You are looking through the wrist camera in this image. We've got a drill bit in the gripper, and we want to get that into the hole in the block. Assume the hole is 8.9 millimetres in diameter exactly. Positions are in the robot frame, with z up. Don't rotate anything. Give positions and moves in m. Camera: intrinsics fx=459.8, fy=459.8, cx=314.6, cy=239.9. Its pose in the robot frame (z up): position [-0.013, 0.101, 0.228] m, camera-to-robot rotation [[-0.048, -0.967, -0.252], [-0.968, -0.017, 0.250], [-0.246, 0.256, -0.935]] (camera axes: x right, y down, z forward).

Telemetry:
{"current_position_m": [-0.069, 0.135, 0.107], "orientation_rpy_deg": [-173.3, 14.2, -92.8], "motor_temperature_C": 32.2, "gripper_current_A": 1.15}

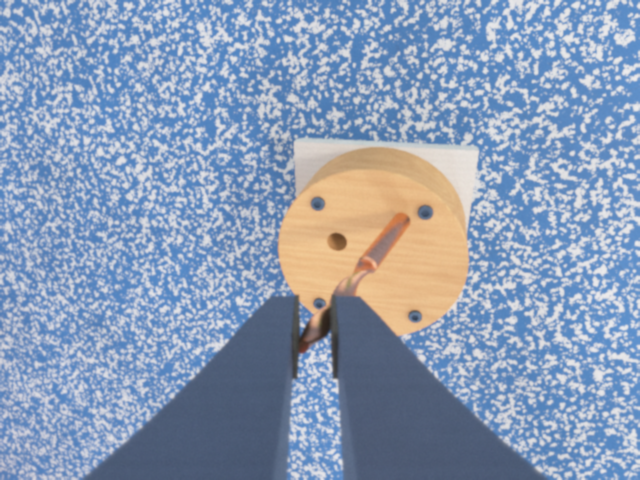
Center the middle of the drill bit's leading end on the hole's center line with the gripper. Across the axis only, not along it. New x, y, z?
[-0.081, 0.163, 0.104]
